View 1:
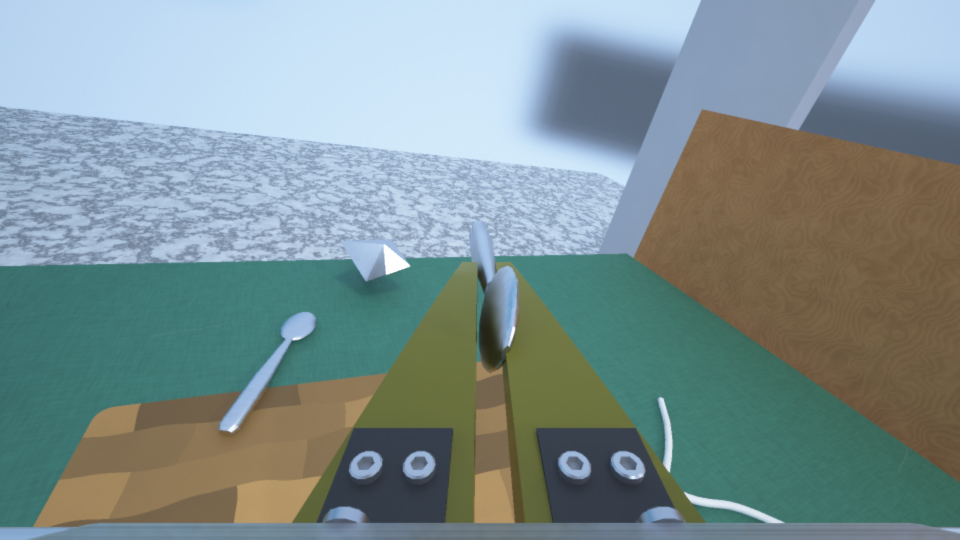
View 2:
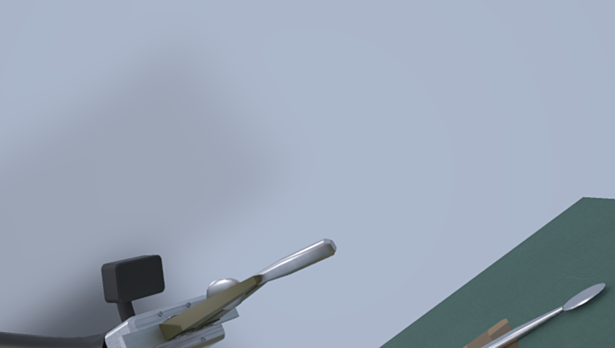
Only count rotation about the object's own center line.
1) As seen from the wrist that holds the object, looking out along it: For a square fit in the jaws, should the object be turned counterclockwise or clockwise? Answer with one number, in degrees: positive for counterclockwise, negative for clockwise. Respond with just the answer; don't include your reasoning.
19
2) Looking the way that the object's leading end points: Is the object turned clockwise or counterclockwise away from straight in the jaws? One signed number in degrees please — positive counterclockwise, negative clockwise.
-19
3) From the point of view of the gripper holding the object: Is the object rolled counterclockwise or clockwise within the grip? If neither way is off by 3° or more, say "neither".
clockwise
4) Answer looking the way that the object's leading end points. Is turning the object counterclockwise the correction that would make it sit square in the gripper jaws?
yes
